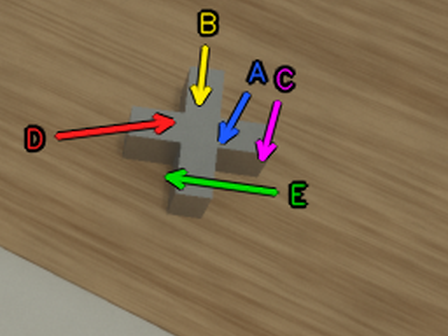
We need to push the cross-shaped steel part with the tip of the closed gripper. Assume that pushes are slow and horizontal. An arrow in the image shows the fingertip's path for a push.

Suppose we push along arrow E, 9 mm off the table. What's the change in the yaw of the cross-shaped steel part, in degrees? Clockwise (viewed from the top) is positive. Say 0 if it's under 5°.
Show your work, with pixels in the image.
The push goes from (274, 192) to (168, 177).
In the image, it goes mostly left.
The center of mass is at (195, 142).
The push's line passes below the center of mass.
Pushing left, below the center of mass, turns it clockwise.
Answer: 35
